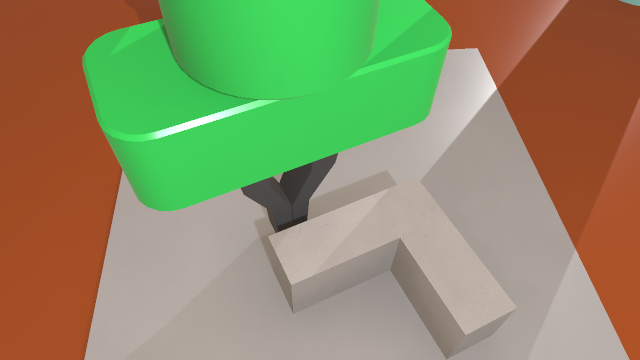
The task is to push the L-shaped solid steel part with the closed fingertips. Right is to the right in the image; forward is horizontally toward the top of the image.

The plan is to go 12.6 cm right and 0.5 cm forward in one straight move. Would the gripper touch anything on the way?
Yes
